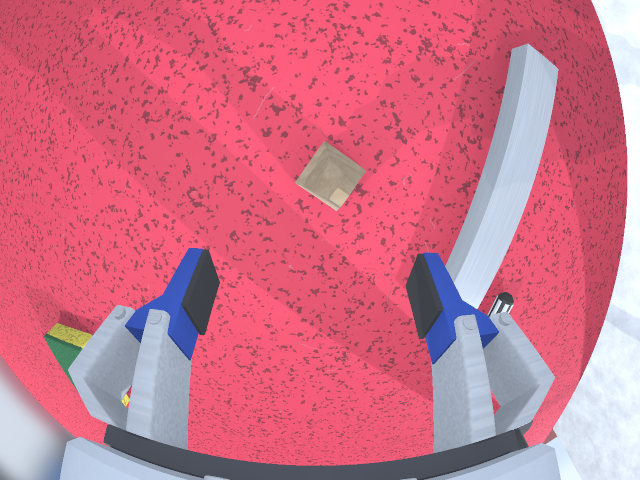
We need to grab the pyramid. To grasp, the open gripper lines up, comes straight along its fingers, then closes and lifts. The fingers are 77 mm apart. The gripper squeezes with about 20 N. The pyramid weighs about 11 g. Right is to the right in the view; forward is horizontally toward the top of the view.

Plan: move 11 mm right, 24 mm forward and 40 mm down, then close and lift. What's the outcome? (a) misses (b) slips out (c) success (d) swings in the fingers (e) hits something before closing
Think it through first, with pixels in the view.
Open fingertips: [258, 185] and [411, 190]
Their height above the table: 18 mm
Way in: clear.
The fingers overlap it by 32 mm from their tips.
Width at the pads: 27 mm
Once gripped, the pads press on it about 15° from head-on.
Weight: about 11 g
Center of mass: [332, 180]
The pads can hold that.
Answer: c
